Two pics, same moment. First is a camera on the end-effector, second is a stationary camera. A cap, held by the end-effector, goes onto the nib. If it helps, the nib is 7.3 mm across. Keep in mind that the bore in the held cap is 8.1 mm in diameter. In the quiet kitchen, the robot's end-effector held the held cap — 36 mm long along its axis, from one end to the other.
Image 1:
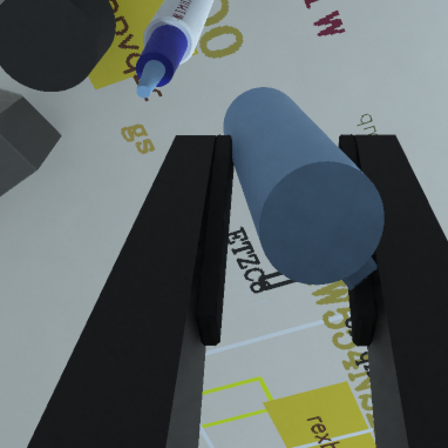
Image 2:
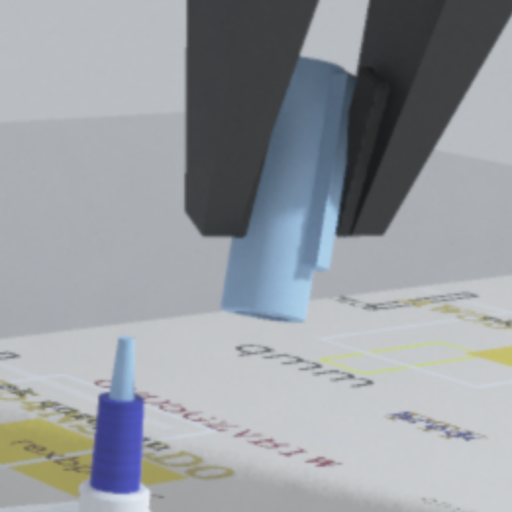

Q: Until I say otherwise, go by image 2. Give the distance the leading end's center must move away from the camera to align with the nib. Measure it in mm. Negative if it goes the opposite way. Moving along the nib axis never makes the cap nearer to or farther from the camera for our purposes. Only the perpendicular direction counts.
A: -4.2

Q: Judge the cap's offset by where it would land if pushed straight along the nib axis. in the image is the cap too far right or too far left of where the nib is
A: too far right

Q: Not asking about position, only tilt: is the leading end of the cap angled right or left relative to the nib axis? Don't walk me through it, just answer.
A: left

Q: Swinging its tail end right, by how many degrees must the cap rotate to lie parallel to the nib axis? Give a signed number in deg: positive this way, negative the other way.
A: -4.5

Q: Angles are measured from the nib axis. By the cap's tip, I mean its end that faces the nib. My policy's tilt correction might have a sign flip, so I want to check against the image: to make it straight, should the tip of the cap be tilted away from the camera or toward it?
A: The tip should be tilted away from the camera.
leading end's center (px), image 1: [262, 125]
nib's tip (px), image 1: [143, 91]
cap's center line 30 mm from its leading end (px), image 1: [307, 198]
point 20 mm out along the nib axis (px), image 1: [107, 160]
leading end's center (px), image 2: [262, 316]
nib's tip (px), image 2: [126, 337]
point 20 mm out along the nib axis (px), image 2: [136, 198]
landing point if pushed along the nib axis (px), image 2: [259, 342]
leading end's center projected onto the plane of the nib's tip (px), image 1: [262, 113]

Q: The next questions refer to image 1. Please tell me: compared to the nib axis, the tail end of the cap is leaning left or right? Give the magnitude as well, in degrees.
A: right, 6.5 degrees

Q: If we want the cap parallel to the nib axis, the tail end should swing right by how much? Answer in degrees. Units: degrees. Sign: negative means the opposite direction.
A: -6.5
